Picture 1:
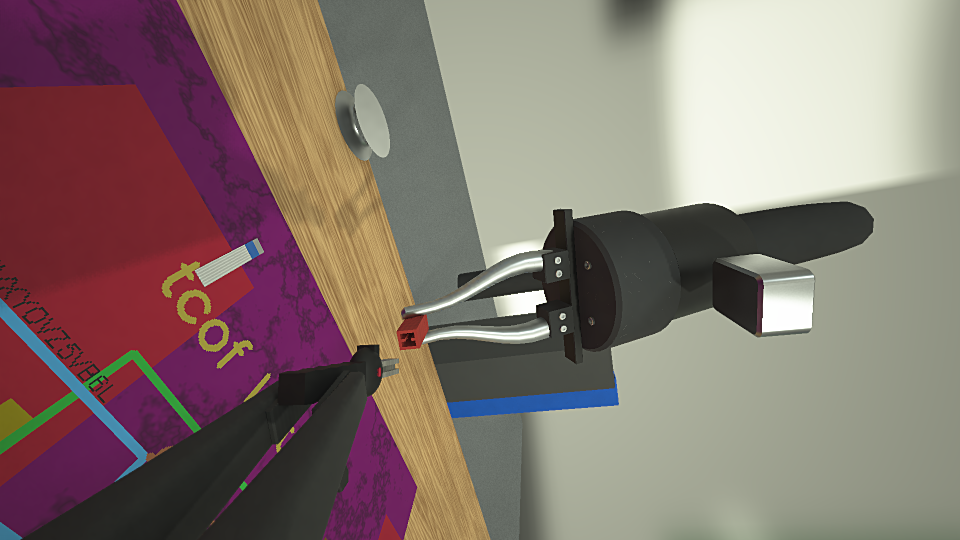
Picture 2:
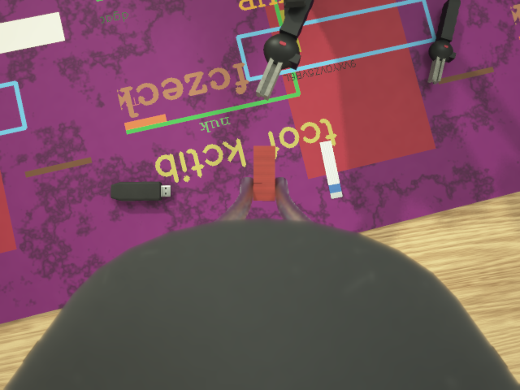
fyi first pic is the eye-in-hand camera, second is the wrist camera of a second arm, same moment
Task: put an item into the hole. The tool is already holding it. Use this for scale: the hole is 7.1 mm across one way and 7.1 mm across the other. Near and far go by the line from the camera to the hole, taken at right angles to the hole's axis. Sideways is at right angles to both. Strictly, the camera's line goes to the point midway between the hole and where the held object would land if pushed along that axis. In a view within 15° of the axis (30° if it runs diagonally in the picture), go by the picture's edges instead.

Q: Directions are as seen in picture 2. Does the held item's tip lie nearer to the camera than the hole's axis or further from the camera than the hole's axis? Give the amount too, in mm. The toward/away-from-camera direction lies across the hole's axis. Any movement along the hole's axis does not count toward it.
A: 1.2 mm further
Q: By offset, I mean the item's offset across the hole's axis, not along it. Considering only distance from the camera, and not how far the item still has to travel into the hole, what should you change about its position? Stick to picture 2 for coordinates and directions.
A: Move it closer to the camera
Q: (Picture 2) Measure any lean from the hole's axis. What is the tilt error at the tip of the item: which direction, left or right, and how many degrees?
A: Left, 23°
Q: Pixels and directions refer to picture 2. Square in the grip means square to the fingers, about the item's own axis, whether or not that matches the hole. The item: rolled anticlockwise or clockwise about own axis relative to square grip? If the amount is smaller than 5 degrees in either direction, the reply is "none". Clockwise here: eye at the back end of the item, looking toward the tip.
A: none
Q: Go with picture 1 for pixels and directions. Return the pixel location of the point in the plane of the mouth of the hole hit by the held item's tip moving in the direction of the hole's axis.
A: (406, 342)
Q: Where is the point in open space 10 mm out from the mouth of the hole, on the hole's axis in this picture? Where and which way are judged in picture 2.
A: (264, 125)
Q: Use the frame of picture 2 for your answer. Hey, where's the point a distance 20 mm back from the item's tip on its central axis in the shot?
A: (278, 58)
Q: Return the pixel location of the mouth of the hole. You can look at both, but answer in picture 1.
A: (408, 339)
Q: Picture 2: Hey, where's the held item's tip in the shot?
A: (262, 96)
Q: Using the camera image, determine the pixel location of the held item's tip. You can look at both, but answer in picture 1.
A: (392, 365)
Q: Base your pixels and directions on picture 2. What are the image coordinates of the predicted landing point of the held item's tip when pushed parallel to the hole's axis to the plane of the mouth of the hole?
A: (261, 146)
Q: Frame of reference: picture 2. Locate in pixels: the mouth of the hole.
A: (264, 146)
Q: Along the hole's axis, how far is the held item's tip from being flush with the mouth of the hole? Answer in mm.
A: 24.0 mm
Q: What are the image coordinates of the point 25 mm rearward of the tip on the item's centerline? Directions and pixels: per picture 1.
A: (363, 372)
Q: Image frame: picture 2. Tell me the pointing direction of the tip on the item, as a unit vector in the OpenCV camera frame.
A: [-0.39, 0.92, -0.05]
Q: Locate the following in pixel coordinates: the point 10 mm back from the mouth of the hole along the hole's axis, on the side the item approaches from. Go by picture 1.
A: (403, 348)
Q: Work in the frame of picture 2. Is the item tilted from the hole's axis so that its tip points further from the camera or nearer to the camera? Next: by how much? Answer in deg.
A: 6 degrees nearer
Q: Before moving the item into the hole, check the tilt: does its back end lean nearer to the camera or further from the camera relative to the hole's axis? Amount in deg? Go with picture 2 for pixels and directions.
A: 6 degrees further
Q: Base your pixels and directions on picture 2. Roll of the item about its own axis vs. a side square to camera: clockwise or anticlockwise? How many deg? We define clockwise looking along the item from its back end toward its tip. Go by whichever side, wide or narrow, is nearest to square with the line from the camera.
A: Hard to tell from this view: somewhere between 35 degrees clockwise and 1 degree anticlockwise. A closer look or another angle would help.
